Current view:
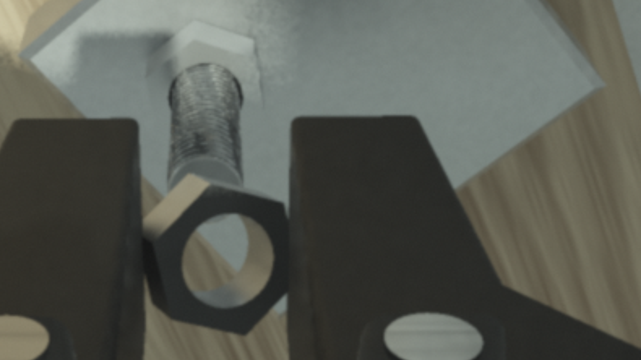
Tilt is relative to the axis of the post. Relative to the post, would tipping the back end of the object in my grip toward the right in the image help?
No
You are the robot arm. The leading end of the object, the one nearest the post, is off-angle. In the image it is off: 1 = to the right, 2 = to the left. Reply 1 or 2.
2
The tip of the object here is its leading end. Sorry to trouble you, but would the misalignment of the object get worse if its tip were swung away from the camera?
Yes
